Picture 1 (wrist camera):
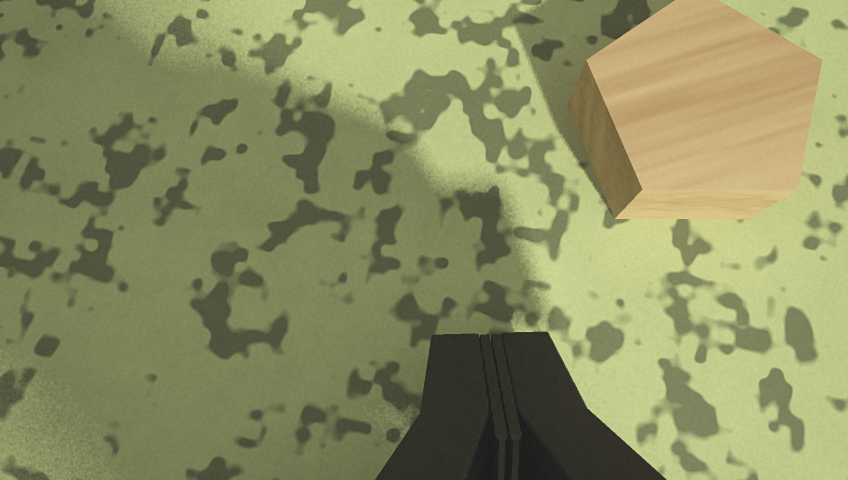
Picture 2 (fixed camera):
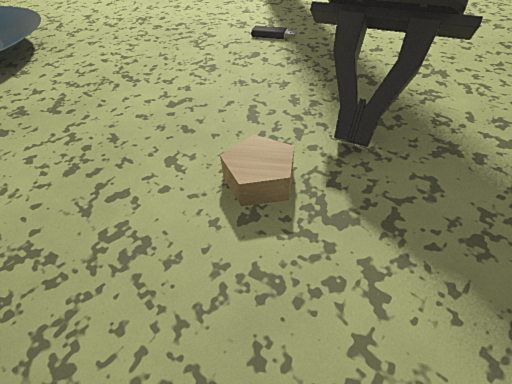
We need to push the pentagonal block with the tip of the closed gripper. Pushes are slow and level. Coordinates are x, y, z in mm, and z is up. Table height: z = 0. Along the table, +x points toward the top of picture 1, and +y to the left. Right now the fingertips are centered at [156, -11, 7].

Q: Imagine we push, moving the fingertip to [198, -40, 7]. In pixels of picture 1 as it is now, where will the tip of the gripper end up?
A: [630, 157]

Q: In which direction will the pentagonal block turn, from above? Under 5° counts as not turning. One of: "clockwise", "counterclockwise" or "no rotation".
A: no rotation
